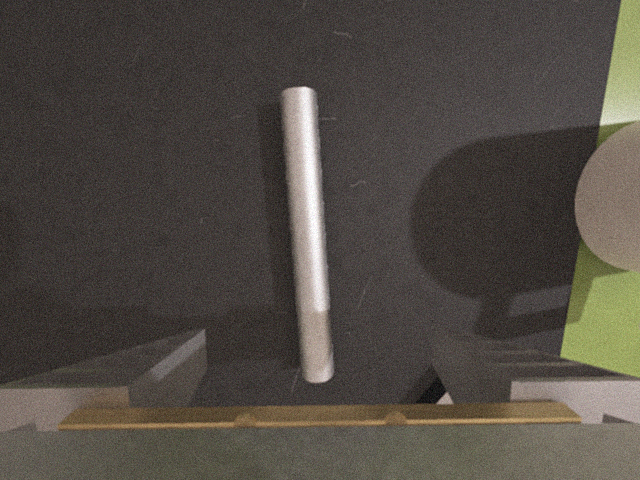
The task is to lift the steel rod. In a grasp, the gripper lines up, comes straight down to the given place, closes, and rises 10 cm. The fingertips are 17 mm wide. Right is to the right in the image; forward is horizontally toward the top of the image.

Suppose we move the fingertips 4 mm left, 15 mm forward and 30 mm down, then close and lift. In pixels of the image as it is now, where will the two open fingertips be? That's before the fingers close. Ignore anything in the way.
(220, 290) and (404, 288)

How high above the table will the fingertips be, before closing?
18 mm

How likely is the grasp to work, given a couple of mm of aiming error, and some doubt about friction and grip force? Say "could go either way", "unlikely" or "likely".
unlikely

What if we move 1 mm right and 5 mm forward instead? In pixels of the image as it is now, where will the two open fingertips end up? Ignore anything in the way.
(208, 335) and (437, 332)

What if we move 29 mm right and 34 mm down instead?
(287, 314) and (462, 312)

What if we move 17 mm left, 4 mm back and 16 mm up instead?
(142, 382) and (403, 379)

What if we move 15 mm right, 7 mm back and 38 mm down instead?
(260, 325) and (431, 322)

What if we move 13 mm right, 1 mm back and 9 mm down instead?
(244, 338) and (454, 335)

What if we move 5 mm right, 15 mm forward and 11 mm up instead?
(206, 325) and (462, 321)
